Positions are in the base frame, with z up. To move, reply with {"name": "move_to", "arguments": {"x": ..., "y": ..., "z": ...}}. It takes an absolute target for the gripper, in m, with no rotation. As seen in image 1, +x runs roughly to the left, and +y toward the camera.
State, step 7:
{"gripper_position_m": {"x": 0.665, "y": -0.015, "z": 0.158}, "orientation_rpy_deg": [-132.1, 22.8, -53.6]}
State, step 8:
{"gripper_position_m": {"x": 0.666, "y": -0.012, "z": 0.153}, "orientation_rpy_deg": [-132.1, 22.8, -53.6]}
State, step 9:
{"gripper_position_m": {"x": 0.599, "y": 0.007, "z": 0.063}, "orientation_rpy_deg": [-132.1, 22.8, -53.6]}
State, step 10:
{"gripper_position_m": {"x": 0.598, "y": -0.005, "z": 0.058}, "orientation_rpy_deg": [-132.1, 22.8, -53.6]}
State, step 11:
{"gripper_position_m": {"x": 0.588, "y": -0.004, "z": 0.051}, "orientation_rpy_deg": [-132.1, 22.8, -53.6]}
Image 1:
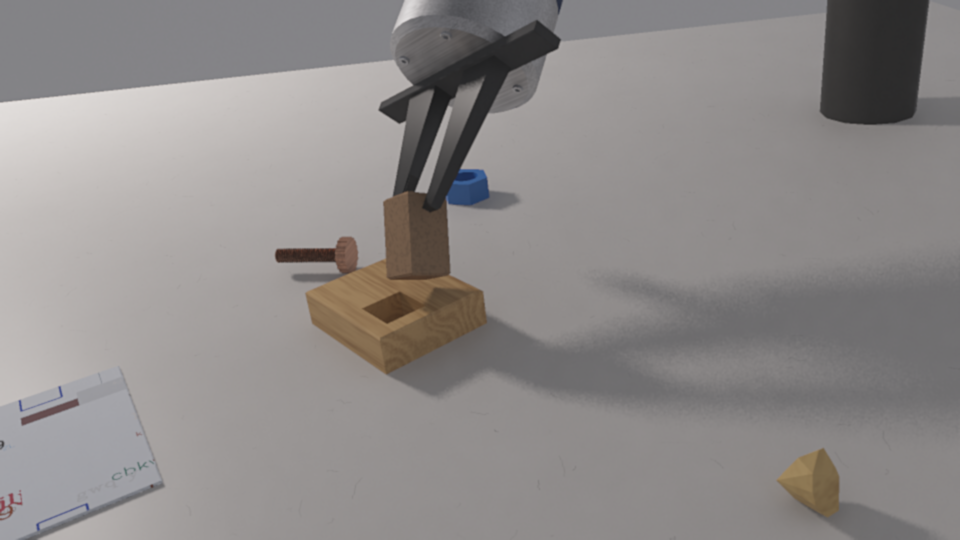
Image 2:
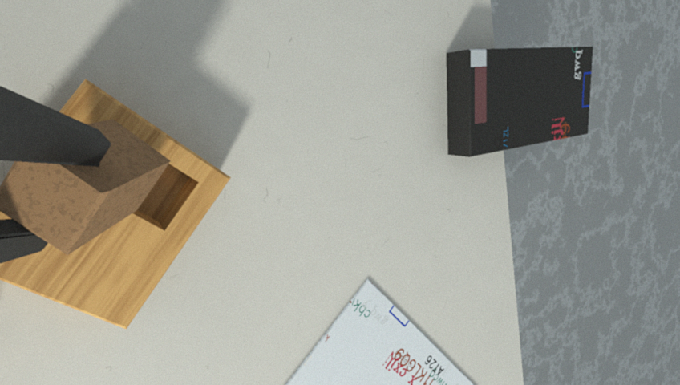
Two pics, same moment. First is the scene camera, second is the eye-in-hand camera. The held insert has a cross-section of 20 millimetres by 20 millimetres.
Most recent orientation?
[-132.1, 22.8, -53.6]
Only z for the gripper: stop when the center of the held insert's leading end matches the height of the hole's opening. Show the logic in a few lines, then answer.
Now at {"x": 0.588, "y": -0.004, "z": 0.051}
Move by {"x": 0.000, "y": 0.000, "z": -0.010}
x: 0.588 + 0.000 = 0.588
y: -0.004 + 0.000 = -0.004
z: 0.051 - 0.010 = 0.041
So: {"name": "move_to", "arguments": {"x": 0.588, "y": -0.004, "z": 0.041}}
